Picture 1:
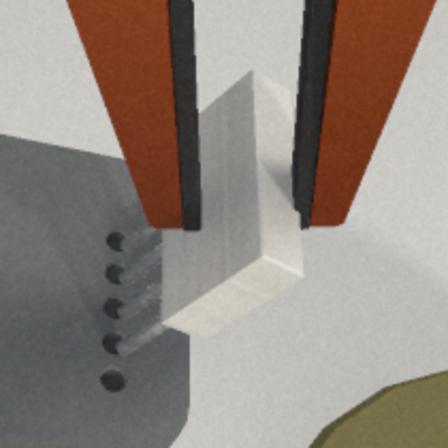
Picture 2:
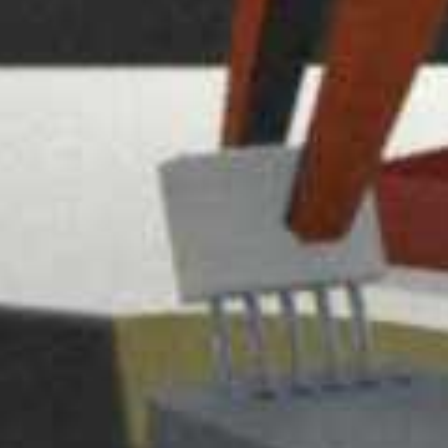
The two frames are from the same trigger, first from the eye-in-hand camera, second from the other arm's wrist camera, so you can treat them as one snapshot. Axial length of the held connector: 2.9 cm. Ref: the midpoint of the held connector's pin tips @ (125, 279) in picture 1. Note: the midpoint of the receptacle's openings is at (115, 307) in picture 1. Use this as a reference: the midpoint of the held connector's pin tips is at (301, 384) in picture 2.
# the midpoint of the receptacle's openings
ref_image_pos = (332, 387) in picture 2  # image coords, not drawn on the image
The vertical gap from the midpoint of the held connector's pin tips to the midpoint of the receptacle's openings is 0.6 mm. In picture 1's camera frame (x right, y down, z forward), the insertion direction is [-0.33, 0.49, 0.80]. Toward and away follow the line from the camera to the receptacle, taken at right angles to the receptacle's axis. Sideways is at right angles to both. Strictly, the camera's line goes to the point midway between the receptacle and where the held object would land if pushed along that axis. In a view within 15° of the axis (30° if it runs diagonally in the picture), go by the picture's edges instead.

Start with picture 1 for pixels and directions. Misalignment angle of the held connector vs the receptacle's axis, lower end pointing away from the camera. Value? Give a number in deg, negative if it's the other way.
-8
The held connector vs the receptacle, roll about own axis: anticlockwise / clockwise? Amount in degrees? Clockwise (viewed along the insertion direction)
clockwise, 1 deg
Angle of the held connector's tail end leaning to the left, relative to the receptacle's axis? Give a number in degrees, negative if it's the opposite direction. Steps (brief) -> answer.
Lower end at (125, 279)
20 mm back along its center line: (226, 205)
If it were straight, that would be at (172, 189)
The difference has a component of 55.8 px to the right
At about 8.74 px/mm, that's 55.8 / 8.74 = 6.4 mm
Its tail end leans asin(6.4 / 20) = 19° that way, so its lower end points to the left
Answer: -19
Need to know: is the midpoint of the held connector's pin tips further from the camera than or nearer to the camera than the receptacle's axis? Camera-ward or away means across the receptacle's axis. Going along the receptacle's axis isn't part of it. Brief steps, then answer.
Picture 1: lower end at (125, 279), receptacle at (115, 307)
Picture 2: lower end at (301, 384), receptacle at (332, 387)
Let g be the gap along the axis, d the offset away from picture 1's camera, and s the offset to the right in picture 1
s ≈ -0.6 mm
In picture 1 it looks 3.7 mm out along the axis: 0.55 g + 0.83 d = 3.7
In picture 2 it looks 0.3 mm out along the axis: 0.98 g - 0.05 d + 0.21 s = 0.3
Solving: g = 0.6 mm, d = 4.0 mm
Answer: further
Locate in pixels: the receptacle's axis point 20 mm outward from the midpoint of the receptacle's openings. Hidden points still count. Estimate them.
(162, 219)
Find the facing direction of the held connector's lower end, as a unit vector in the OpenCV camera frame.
[-0.64, 0.42, 0.65]
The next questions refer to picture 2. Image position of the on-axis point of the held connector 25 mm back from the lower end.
(266, 183)
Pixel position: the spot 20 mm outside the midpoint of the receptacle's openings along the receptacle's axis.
(338, 225)
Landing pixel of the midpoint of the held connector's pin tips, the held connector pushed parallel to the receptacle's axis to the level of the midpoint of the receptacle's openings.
(301, 389)
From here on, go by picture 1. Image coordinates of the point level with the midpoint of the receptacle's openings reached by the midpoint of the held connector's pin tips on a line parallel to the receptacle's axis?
(123, 281)
